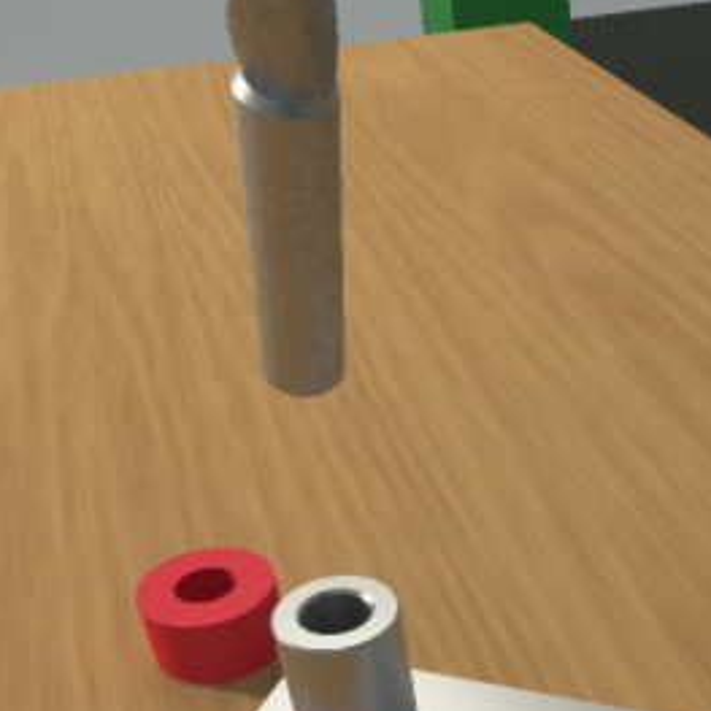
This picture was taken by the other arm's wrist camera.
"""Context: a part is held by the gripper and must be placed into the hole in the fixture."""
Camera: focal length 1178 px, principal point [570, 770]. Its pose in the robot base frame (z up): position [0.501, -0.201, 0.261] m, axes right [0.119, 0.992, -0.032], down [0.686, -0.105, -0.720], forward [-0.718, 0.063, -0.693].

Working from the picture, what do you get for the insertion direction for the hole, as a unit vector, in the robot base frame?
[0.00, 0.00, -1.00]
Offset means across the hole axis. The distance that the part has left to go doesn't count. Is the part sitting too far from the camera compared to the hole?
No
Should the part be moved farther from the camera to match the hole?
Yes
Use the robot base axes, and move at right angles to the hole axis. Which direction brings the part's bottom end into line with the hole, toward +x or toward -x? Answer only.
-x
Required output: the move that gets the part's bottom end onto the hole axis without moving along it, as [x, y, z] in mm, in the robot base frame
[-1.8, -2.2, 0.0]
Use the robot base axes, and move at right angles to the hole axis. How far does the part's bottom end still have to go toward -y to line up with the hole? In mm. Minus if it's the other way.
+2
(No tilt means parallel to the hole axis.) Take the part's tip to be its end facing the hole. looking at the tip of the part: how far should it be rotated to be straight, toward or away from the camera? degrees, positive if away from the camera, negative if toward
-20°
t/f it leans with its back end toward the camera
true
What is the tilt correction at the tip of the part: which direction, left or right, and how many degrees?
Right, 6°
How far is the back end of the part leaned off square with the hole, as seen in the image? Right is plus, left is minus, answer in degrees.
6°
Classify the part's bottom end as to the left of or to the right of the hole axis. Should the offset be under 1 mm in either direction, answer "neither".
Right
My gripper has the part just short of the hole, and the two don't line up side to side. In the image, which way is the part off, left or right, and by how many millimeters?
Right, 2 mm
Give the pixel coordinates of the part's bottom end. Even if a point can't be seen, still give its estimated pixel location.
[303, 372]
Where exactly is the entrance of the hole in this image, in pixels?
[335, 611]
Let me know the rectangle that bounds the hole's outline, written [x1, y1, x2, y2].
[299, 590, 371, 632]
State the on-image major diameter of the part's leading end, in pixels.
67 px
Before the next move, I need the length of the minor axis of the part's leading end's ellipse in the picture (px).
48 px
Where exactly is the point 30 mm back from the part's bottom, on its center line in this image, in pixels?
[287, 115]
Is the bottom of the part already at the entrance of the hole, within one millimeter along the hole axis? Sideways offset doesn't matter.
No
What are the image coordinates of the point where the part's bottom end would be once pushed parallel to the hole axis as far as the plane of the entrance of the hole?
[351, 617]
